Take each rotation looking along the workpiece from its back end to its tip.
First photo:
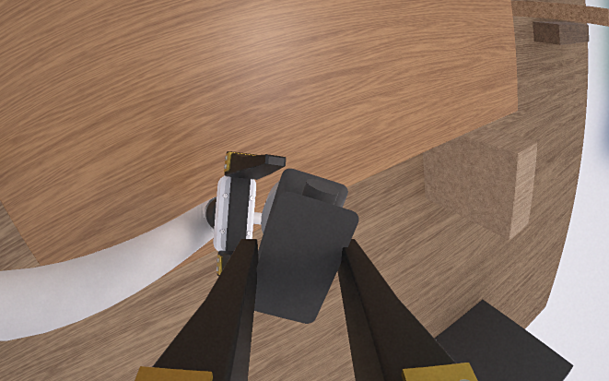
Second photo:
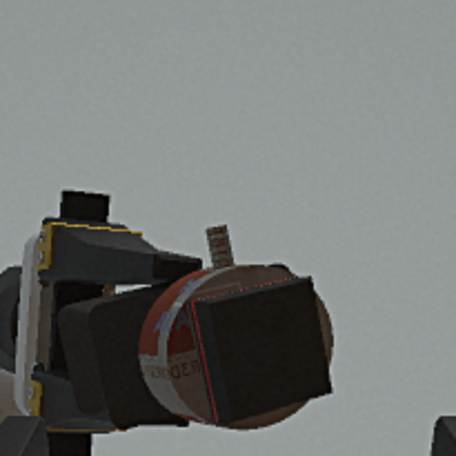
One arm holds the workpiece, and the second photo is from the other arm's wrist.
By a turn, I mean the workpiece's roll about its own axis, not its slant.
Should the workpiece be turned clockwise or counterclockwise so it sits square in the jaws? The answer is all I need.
counterclockwise
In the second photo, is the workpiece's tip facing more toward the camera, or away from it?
toward
